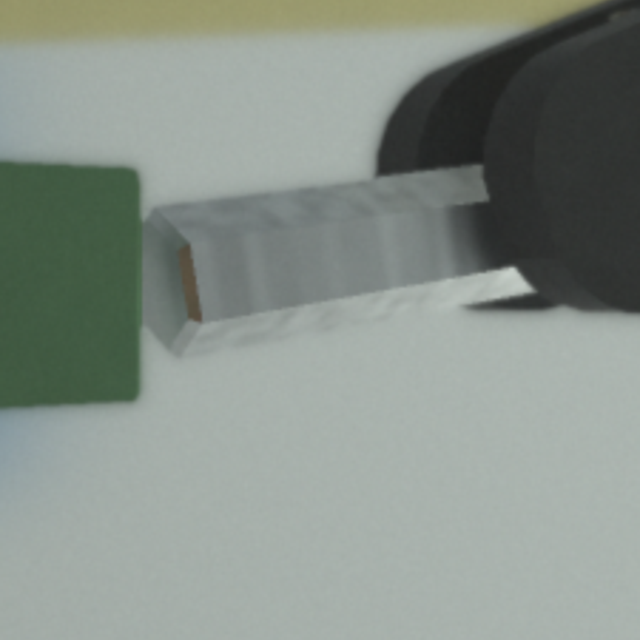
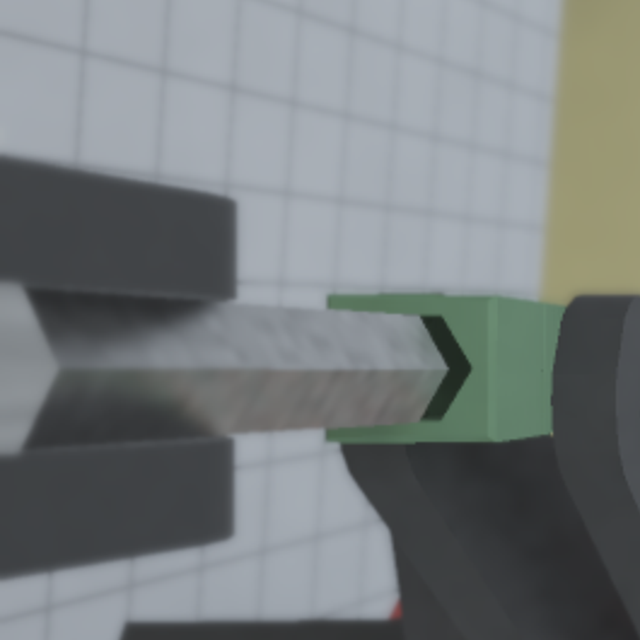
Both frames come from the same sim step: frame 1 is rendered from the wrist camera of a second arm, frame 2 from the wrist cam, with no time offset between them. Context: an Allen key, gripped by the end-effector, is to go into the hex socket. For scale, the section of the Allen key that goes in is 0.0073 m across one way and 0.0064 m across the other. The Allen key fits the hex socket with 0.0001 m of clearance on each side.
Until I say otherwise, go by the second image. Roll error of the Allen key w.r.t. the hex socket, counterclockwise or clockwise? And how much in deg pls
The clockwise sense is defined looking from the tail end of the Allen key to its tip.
0°
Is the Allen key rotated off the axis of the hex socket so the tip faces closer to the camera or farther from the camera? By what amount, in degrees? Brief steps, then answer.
If it were straight, the Allen key would be seen about 22° from end-on
It's seen about 31° from end-on
Its tail end leans 31 - 22 = 9° farther from the camera, so its tip points closer to the camera
Answer: Closer, 9°
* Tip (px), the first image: [156, 285]
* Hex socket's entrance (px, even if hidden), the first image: [101, 284]
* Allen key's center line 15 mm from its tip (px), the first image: [436, 240]
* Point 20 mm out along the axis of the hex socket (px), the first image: [481, 284]
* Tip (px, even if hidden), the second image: [393, 369]
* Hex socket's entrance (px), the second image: [409, 368]
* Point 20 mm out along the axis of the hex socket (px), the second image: [239, 368]
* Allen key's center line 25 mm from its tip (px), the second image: [54, 368]
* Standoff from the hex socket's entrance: 2.4 mm
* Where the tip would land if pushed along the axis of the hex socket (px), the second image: [409, 369]
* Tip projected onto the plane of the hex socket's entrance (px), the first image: [102, 285]
